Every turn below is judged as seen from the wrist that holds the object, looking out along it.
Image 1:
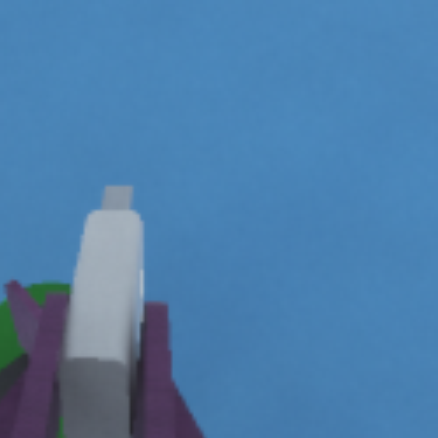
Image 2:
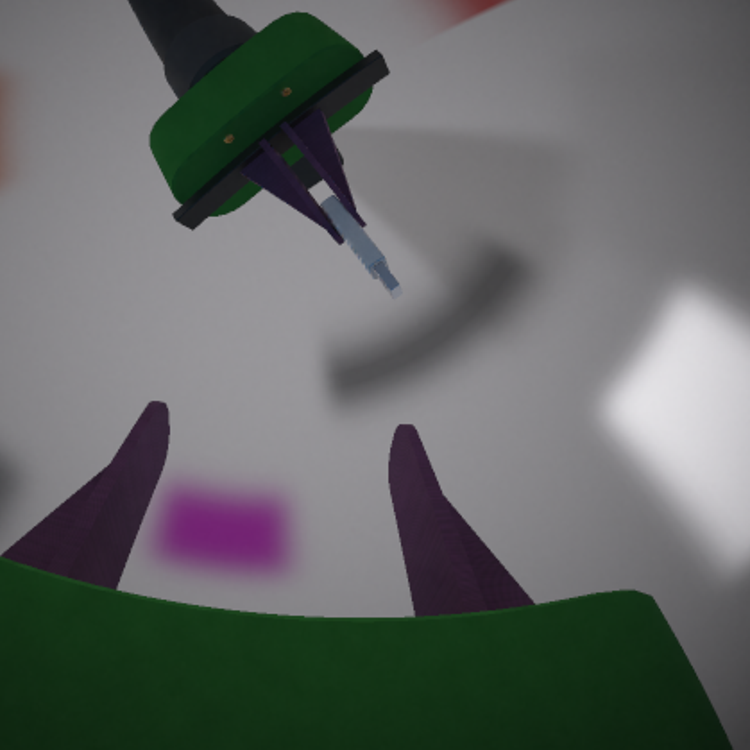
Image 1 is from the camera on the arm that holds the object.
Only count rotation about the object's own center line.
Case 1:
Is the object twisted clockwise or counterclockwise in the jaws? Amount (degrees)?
Counterclockwise, 7 degrees
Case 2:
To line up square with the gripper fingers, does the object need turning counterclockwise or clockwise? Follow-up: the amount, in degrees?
Clockwise, 7 degrees
